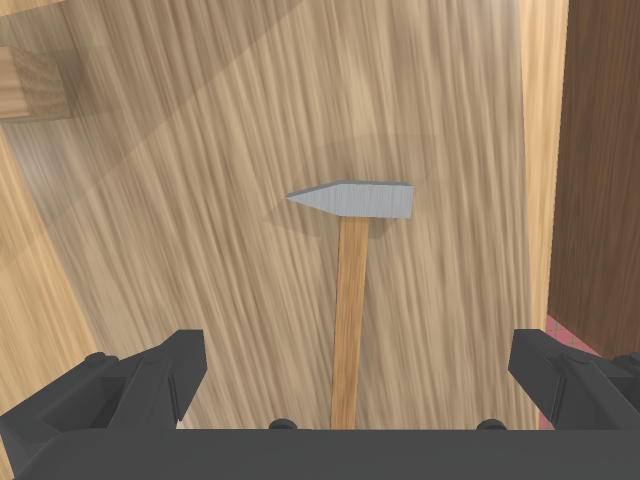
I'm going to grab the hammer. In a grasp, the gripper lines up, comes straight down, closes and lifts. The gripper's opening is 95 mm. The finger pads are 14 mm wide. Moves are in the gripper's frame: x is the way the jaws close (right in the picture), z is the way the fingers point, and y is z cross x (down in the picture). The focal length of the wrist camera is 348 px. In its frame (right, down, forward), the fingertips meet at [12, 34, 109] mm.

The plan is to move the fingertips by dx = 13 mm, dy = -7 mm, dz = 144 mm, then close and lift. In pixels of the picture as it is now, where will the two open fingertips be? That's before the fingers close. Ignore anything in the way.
[289, 222] and [424, 221]

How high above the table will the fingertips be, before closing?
11 mm

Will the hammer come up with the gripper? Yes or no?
Yes
